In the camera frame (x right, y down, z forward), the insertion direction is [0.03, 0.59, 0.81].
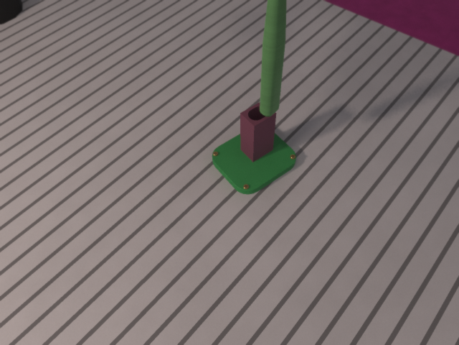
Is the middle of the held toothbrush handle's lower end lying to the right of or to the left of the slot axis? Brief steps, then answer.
Leading end at (269, 112), slot at (258, 113)
Gap along the axis ≈ 9.3 mm
Pushed straight in, it lands at (268, 121)
Its miss has a component of 10.6 px to the right
Scale that way ≈ 1.4 px/mm
Offset = 10.6 / 1.4 = 7.6 mm
So: Right

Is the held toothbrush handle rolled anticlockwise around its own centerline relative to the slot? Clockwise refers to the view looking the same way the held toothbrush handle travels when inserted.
Yes

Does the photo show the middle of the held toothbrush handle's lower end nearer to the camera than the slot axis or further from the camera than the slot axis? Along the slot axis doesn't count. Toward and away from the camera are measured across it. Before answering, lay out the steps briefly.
Leading end at (269, 112), slot at (258, 113)
Gap along the axis ≈ 9.3 mm
Pushed straight in, it lands at (268, 121)
Its miss has a component of 8.1 px nearer to the camera
Scale that way ≈ 1.02 px/mm
Offset = 8.1 / 1.02 = 7.9 mm
So: Nearer

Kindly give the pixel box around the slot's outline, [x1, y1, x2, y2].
[248, 106, 268, 120]

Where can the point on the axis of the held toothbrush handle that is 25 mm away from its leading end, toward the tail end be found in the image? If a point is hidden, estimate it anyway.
(271, 84)

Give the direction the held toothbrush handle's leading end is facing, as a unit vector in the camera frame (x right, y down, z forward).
[0.03, 0.58, 0.81]

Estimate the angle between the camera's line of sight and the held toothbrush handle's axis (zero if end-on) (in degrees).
44 deg

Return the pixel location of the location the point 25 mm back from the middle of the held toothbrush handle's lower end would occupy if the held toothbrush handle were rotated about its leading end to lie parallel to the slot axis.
(271, 84)

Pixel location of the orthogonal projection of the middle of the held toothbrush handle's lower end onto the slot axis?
(258, 103)
